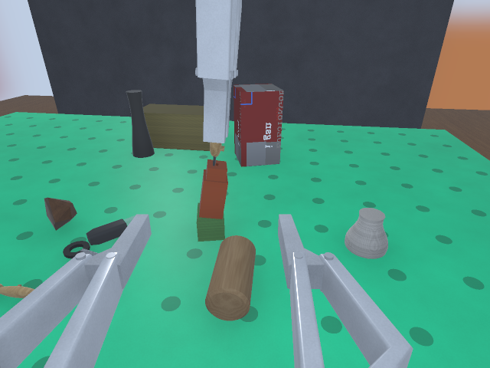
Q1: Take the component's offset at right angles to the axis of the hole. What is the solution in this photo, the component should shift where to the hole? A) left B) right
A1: B

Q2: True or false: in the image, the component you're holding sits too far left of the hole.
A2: True
